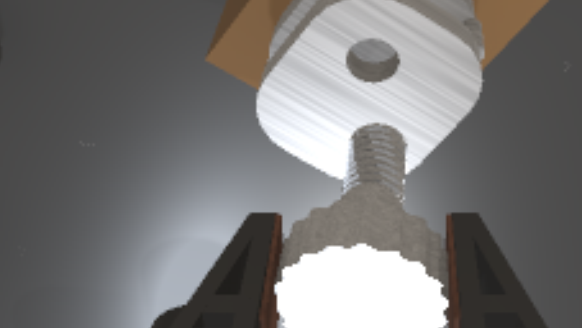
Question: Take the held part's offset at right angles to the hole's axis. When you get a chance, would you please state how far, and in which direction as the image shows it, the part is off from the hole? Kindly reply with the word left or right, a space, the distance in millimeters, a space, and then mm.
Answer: right 2.4 mm
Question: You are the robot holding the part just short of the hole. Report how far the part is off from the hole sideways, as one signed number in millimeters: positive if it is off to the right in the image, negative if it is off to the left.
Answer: +2.4 mm
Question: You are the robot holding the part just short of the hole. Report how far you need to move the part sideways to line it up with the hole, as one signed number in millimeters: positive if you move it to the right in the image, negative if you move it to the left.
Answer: -2.4 mm
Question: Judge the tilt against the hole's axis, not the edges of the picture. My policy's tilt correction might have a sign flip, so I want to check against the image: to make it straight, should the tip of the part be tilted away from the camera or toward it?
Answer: The tip should be tilted away from the camera.
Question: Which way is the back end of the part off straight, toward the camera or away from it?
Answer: Away from the camera, by 3°.
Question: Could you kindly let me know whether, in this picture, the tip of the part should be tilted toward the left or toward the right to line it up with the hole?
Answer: The tip should be tilted toward the left.
